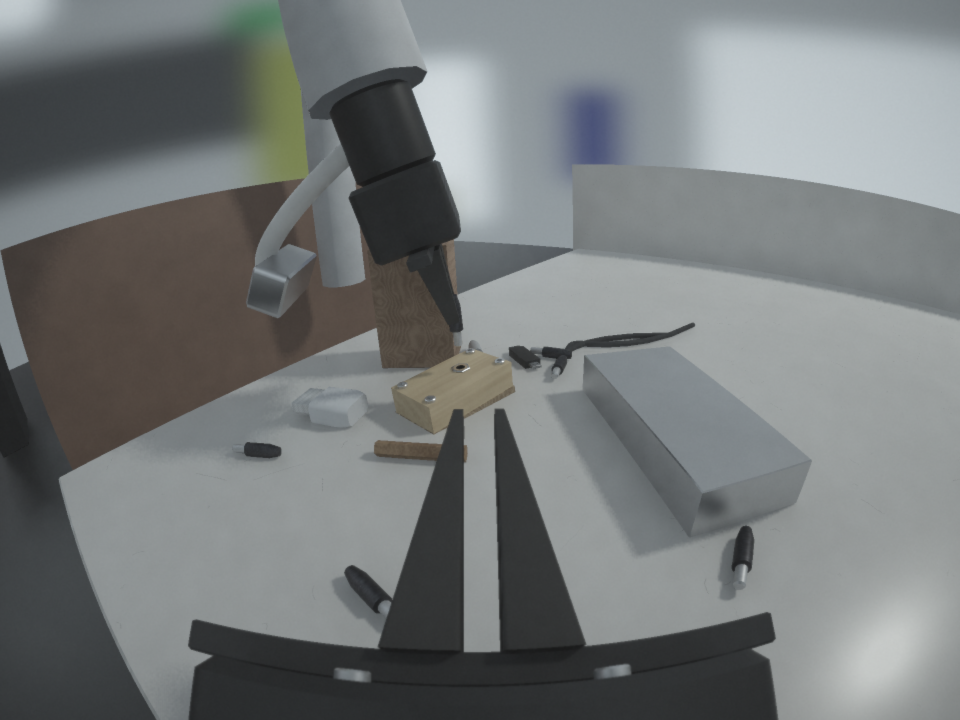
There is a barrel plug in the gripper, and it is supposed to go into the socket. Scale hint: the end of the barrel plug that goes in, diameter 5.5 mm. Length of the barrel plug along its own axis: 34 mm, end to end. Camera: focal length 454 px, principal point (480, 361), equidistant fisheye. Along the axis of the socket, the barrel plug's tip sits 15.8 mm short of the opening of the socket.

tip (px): (458, 345)
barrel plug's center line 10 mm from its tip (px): (456, 331)
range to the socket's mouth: 30.1 cm
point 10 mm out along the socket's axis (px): (458, 353)
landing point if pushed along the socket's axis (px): (461, 367)
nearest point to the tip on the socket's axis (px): (457, 345)
